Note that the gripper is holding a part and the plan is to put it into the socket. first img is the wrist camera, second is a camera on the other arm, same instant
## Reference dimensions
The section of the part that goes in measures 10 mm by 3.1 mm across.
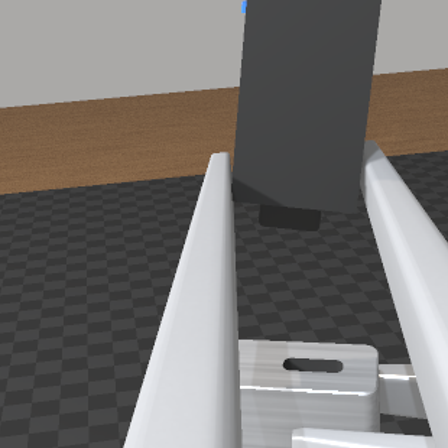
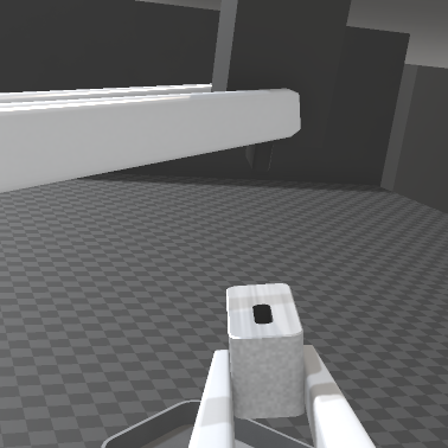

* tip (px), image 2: [256, 162]
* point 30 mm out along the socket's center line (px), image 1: [304, 213]
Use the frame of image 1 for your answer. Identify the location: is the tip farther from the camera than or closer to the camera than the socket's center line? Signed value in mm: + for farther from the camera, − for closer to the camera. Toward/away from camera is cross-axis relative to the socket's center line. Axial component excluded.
0.6
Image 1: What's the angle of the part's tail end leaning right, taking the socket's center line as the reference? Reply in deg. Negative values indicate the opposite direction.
9
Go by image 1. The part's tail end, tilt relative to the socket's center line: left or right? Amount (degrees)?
9° right
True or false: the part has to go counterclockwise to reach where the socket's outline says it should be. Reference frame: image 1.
False.
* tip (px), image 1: [288, 225]
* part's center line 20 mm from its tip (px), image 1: [300, 105]
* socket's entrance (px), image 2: [262, 313]
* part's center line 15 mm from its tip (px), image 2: [270, 74]
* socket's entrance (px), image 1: [312, 365]
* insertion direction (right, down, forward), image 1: [0.10, 0.91, 0.40]
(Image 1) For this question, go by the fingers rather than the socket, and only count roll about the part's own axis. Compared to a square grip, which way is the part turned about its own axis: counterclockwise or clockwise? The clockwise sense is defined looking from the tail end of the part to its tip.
clockwise
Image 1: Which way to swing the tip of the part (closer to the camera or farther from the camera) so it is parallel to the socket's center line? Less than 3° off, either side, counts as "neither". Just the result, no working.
farther
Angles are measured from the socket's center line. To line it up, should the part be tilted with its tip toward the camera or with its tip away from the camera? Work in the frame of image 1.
Tilt it 10° with its tip away from the camera.
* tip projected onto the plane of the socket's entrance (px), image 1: [298, 363]
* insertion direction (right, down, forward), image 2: [0.08, 0.93, 0.37]
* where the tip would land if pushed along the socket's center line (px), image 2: [263, 308]
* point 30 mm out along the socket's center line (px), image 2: [255, 150]
